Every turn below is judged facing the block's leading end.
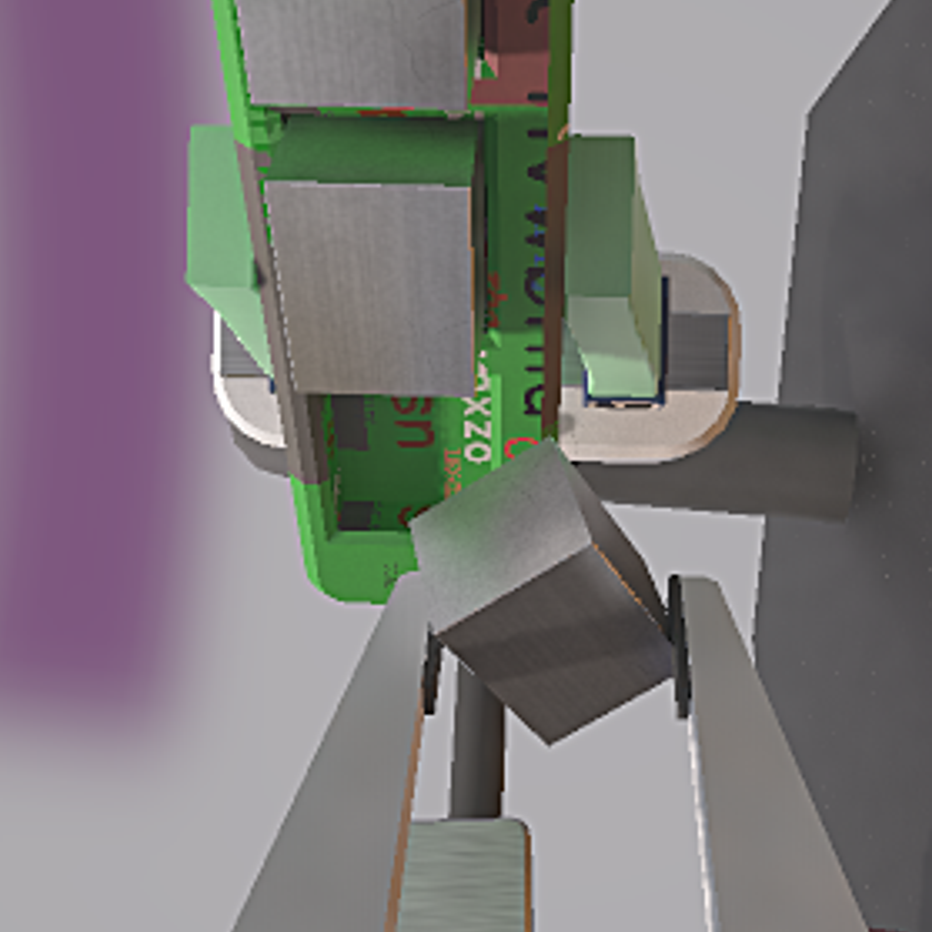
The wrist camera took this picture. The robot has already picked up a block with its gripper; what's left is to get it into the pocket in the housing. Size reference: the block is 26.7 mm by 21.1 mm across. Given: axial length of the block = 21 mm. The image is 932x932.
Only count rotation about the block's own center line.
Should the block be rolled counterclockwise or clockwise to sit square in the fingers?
Counterclockwise
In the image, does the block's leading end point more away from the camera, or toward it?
Away
